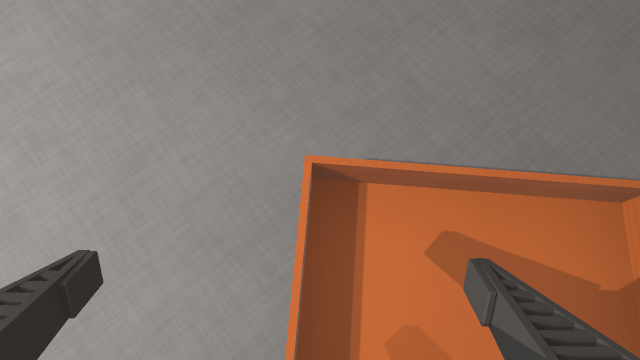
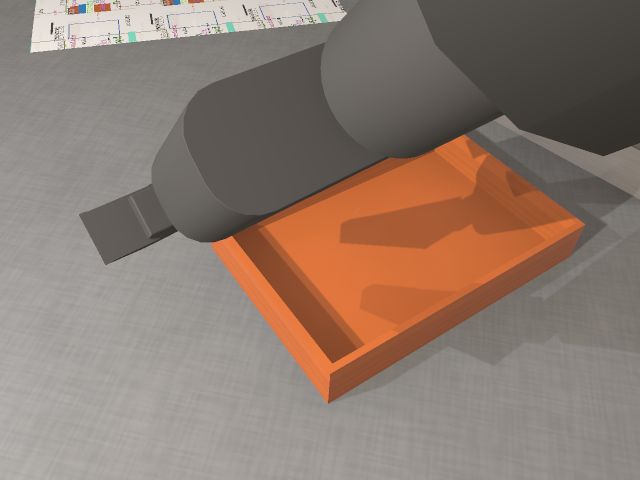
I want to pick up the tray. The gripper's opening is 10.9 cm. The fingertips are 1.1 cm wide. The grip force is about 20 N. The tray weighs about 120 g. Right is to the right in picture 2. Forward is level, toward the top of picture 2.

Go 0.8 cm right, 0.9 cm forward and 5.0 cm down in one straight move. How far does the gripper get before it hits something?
All the way
